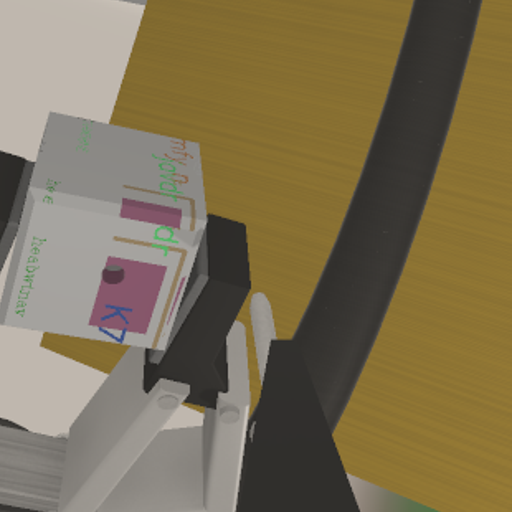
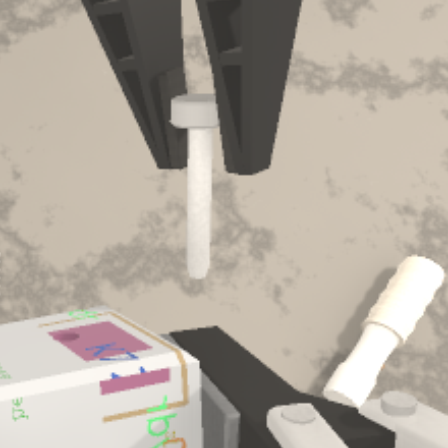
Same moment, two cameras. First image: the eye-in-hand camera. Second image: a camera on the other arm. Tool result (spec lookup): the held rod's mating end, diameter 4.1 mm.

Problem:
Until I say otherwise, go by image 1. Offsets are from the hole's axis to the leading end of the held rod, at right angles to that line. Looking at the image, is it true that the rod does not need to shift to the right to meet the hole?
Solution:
Yes

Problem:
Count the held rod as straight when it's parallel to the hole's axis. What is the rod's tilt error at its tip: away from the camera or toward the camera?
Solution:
The tip is off by 5.3° toward the camera.

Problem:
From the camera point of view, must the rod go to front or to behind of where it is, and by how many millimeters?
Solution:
To front, 4.5 mm

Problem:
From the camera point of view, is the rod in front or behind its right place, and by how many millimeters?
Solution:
Behind, 4.5 mm

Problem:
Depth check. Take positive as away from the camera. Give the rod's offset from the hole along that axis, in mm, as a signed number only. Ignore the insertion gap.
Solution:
+4.5
